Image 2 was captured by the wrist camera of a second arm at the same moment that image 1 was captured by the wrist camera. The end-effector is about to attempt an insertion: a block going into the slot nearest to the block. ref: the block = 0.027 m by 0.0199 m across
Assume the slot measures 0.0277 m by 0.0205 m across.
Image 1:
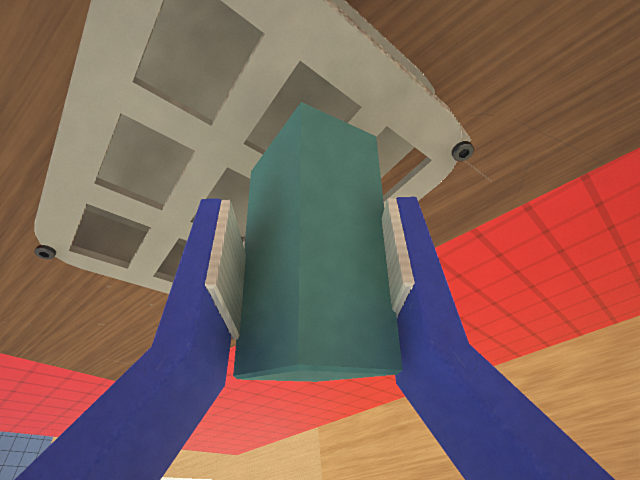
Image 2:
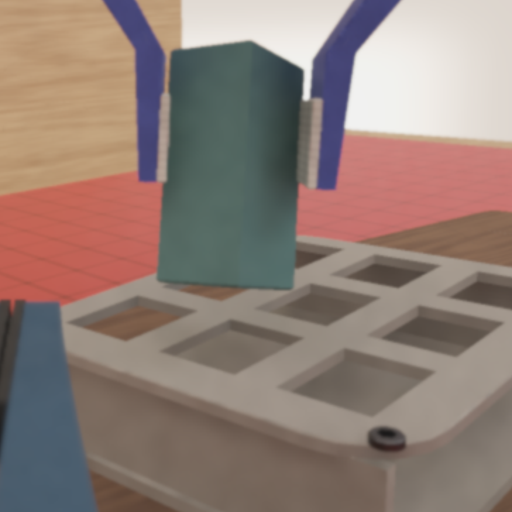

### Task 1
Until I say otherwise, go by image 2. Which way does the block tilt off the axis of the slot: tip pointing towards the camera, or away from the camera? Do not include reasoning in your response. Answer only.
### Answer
Towards

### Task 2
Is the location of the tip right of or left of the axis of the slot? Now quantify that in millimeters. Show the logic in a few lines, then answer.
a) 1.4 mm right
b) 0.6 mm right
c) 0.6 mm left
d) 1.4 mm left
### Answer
Tip at (226, 286), slot at (232, 344)
Gap along the axis ≈ 13.9 mm
Pushed straight in, it lands at (226, 345)
Its miss has a component of 6.1 px left
Scale that way ≈ 4.48 px/mm
Offset = 6.1 / 4.48 = 1.4 mm
=> d

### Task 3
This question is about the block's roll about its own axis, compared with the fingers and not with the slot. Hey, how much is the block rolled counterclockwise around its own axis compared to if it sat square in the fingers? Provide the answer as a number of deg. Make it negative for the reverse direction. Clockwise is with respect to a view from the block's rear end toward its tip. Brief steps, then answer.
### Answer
Across its tip, its midline runs from (190, 284) to (264, 289)
Square in the fingers, that would run from (184, 284) to (268, 289)
So it's rolled about 31° clockwise
=> -31

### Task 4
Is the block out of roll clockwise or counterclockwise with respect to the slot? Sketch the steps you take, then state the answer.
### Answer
Across its tip, its midline runs from (190, 284) to (264, 289)
Matched to the slot, that would run from (192, 284) to (261, 289)
So it's rolled about 7° counterclockwise
=> Counterclockwise

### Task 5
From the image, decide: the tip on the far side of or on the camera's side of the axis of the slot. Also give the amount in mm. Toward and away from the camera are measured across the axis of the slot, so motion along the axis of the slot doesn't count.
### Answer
0.6 mm to the camera's side
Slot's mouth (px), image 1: (300, 126)
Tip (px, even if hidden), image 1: (309, 152)
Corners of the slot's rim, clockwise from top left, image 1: (300, 60), (361, 107), (301, 176), (243, 143)
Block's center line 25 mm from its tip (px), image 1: (309, 244)
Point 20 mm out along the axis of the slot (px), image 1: (305, 169)
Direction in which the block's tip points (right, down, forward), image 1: [0.00, -0.90, 0.44]
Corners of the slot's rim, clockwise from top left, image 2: (158, 351), (230, 318), (304, 337), (234, 374)
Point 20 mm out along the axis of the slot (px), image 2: (232, 259)
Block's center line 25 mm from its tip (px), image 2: (232, 175)
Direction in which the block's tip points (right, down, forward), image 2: [-0.07, 1.00, -0.04]
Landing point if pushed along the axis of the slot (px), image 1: (305, 124)

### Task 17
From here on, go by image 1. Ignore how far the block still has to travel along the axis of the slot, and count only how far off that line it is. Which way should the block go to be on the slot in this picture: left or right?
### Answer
left

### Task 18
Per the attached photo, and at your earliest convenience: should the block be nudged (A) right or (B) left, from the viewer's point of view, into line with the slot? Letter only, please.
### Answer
B
